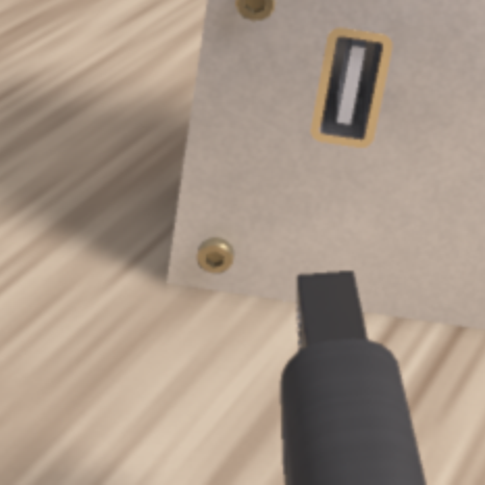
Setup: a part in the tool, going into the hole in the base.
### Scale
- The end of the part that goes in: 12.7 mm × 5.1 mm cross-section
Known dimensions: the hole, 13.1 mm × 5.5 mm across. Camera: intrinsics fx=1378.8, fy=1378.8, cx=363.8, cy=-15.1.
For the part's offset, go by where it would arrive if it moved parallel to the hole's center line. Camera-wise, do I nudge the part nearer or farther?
nearer

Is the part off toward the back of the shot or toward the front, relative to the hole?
Toward the back

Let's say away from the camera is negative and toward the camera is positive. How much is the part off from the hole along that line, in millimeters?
-2 mm

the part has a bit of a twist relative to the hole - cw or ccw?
ccw

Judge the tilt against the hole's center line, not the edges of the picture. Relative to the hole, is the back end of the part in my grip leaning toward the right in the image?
Yes

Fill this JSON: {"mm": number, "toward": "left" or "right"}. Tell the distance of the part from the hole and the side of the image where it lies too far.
{"mm": 2, "toward": "left"}

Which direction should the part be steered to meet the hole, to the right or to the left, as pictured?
It should be steered to the right.

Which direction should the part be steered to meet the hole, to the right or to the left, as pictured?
It should be steered to the right.
